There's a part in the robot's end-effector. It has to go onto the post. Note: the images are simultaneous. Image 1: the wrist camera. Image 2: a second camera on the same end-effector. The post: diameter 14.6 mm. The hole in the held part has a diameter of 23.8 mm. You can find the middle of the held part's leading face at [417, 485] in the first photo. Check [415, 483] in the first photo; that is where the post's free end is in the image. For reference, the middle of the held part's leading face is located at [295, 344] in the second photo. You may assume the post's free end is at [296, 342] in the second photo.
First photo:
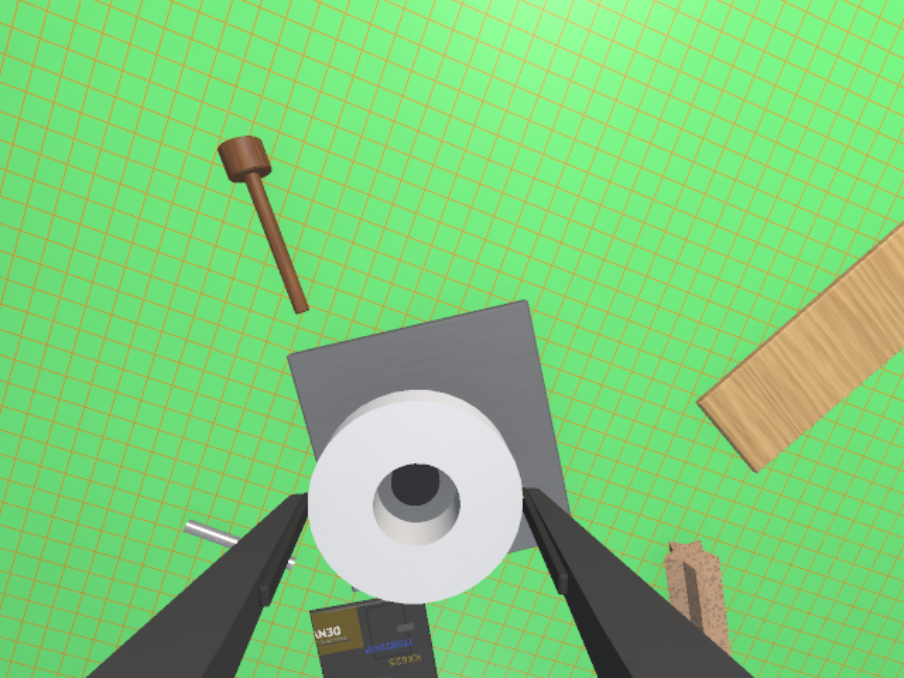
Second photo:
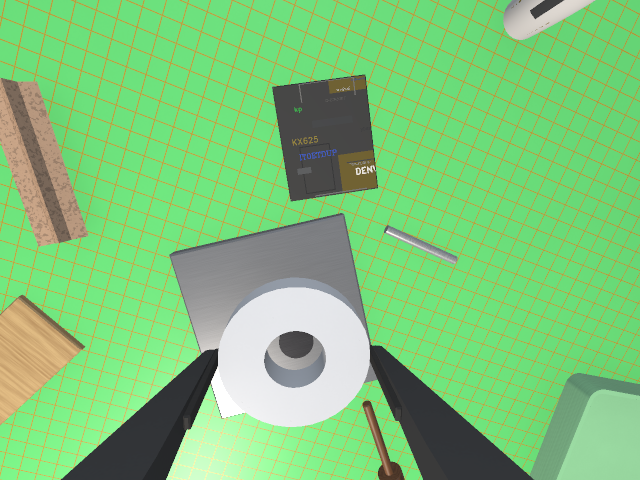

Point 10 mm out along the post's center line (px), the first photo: [415, 498]
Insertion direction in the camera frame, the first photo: [-0.07, -0.13, 0.99]
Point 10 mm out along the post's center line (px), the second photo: [296, 354]
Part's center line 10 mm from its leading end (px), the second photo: [295, 356]
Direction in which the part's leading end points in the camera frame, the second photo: [-0.08, -0.18, 0.98]
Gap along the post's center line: 1.4 mm
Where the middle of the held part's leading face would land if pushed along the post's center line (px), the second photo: [295, 342]
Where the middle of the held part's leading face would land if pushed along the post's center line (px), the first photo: [417, 483]
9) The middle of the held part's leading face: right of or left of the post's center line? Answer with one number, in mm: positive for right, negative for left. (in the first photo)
0.6
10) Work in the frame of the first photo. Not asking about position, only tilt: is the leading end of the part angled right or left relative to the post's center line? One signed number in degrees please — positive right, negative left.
0
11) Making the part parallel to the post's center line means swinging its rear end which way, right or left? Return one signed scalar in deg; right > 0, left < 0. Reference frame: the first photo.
0
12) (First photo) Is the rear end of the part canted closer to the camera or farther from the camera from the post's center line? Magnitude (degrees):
0 degrees
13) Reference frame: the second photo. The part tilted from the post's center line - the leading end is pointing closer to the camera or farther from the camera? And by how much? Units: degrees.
0 degrees
